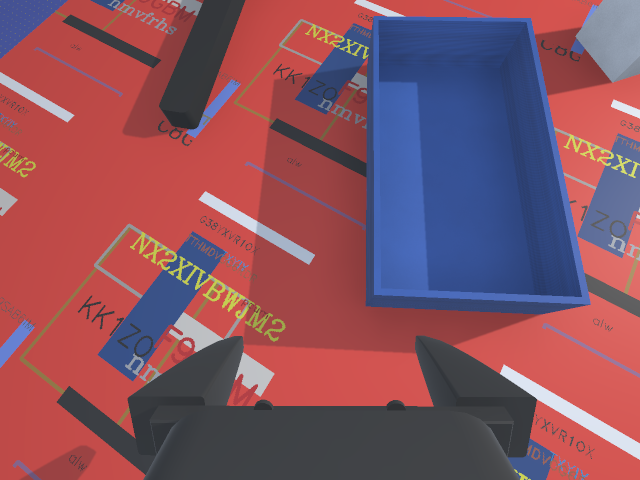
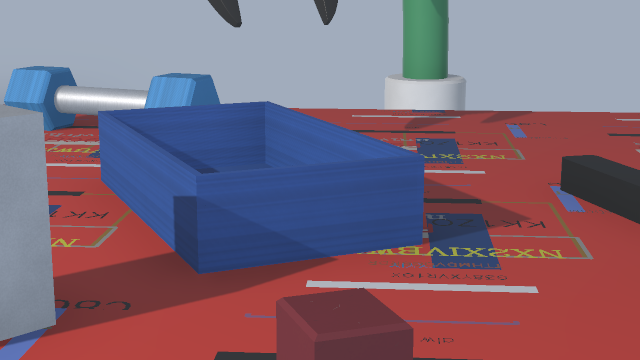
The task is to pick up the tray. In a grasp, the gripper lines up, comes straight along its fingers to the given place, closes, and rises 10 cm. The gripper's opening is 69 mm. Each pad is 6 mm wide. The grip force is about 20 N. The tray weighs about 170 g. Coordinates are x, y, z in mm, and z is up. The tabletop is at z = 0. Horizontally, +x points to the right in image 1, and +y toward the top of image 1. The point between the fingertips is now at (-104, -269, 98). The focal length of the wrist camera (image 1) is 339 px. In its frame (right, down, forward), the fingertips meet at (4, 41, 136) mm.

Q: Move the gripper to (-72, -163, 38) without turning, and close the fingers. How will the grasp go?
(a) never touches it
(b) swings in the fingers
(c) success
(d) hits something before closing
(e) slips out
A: c

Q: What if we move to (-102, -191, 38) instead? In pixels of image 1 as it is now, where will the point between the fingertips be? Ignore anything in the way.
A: (330, 220)

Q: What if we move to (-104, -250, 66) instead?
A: (328, 307)
